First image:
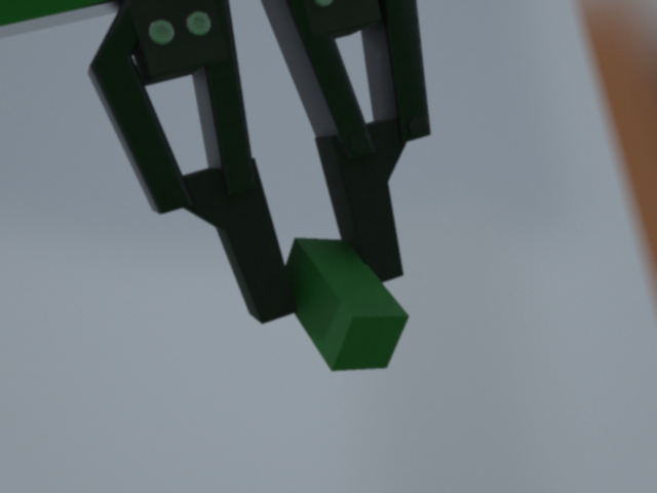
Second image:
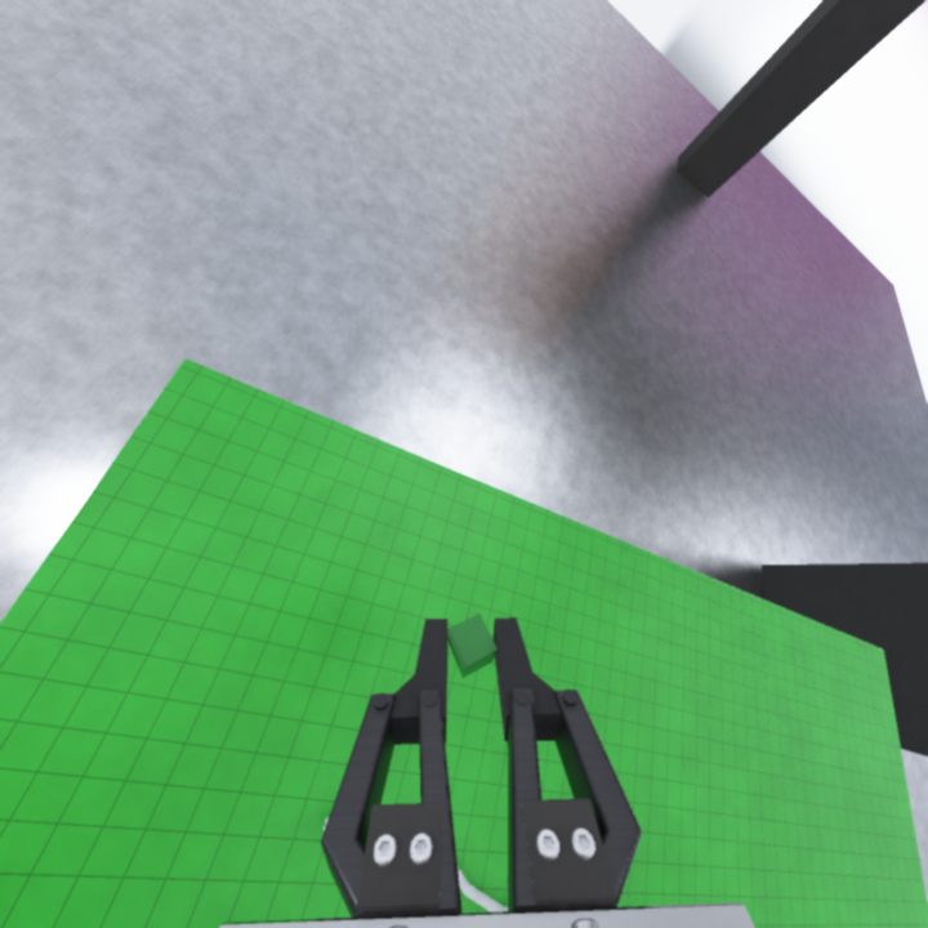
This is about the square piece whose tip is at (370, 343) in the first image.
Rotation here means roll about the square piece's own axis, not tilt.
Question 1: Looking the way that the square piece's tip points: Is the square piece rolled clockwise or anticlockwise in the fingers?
Anticlockwise
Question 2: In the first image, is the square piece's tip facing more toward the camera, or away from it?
Toward
